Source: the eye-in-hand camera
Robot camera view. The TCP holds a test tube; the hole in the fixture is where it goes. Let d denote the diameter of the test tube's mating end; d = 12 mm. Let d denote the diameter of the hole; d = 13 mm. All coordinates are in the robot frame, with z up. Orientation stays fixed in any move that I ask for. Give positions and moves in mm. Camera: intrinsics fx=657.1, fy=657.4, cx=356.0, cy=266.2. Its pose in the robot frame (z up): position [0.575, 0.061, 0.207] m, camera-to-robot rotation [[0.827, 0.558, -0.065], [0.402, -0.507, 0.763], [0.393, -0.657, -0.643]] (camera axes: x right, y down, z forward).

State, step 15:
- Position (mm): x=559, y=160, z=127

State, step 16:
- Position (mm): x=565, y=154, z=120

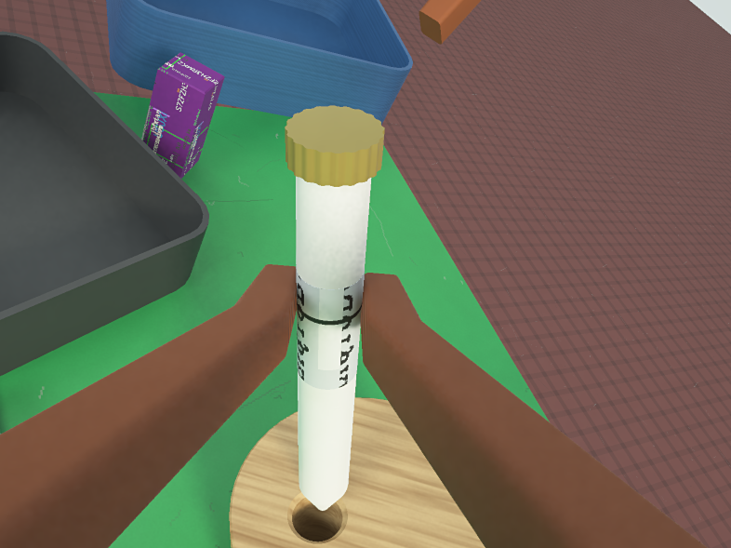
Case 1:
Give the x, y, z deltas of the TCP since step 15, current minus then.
x=6, y=-6, z=-7
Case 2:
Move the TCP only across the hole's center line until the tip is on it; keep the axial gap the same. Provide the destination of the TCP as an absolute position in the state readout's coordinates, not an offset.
x=565, y=152, z=120
